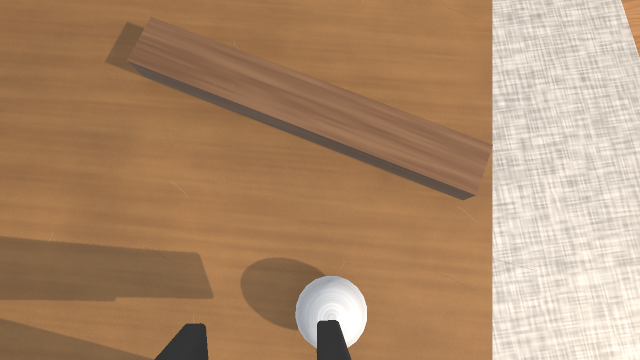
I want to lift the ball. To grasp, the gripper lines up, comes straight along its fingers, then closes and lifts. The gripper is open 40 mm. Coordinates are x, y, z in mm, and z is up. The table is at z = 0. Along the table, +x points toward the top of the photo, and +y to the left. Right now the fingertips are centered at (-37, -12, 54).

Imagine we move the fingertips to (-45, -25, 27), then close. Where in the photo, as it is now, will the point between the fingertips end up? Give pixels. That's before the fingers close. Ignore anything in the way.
(302, 352)

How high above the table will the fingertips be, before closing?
27 mm

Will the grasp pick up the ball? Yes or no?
No

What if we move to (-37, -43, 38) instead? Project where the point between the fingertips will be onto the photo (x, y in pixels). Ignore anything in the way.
(344, 338)

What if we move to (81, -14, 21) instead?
(283, 85)

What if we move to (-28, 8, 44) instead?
(216, 316)
